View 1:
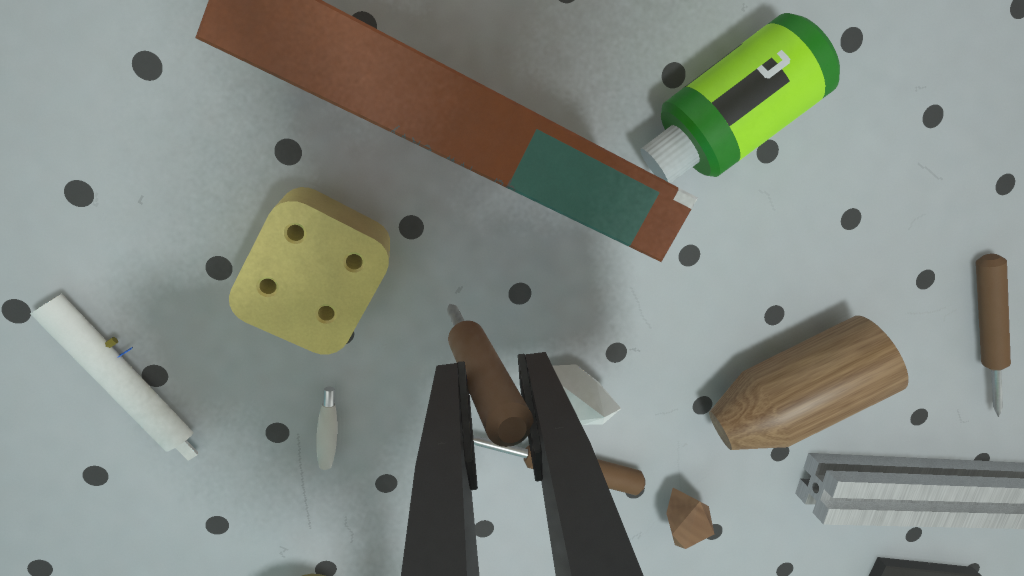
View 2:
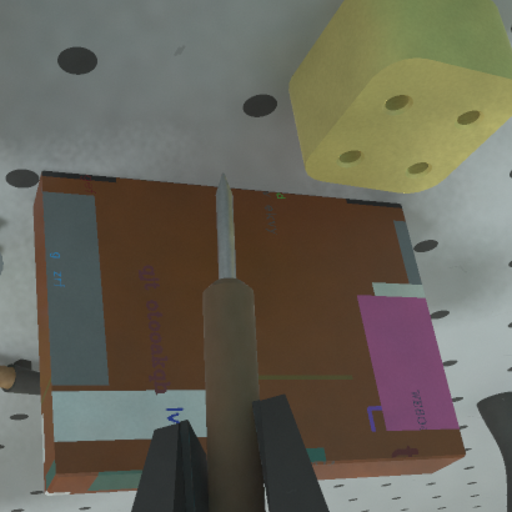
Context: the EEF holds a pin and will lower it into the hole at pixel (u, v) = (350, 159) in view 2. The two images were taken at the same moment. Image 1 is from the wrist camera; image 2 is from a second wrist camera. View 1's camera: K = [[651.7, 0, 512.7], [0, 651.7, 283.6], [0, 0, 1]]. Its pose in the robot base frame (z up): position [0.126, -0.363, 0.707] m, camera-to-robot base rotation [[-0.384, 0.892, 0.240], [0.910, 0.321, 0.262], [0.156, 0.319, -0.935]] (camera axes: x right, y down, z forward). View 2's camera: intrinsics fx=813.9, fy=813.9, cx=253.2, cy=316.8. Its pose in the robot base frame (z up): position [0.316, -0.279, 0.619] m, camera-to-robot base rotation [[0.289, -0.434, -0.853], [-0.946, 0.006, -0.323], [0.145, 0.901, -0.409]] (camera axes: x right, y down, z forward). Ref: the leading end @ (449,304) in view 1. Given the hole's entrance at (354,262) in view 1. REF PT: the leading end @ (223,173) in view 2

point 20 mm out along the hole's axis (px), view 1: (348,283)
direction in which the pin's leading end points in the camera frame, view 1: [-0.25, -0.30, 0.92]
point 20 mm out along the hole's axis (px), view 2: (369,237)
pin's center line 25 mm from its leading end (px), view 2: (227,284)
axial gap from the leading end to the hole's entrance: 6.3 mm
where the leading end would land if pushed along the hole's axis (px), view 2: (219,148)
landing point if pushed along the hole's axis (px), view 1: (448,297)
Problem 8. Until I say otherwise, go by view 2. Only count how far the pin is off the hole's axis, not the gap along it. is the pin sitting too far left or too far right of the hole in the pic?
too far left
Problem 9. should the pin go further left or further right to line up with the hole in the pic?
further right
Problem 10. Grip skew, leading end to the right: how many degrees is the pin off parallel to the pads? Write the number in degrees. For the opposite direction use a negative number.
9.6
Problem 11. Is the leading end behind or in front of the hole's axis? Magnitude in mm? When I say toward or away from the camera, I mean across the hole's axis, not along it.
13.9 mm in front
